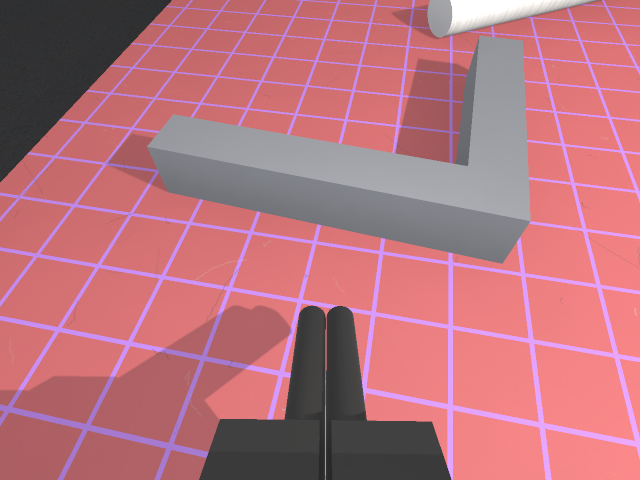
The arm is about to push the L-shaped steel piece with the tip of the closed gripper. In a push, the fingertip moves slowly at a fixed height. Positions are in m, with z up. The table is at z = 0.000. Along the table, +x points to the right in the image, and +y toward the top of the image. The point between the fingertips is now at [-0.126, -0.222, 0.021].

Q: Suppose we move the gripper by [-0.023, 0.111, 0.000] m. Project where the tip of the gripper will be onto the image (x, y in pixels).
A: [276, 107]

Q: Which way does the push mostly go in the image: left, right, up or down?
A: up

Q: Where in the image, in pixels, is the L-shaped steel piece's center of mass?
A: [401, 155]

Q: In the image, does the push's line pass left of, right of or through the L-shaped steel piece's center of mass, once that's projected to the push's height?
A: Left of it

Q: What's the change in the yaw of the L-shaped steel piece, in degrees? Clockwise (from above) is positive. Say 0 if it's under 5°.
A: 29

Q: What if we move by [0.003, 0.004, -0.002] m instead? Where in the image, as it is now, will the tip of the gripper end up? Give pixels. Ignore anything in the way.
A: [335, 310]

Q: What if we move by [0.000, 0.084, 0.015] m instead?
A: [324, 113]

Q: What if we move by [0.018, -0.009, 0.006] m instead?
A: [389, 337]

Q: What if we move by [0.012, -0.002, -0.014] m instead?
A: [360, 342]

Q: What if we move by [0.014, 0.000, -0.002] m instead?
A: [369, 321]
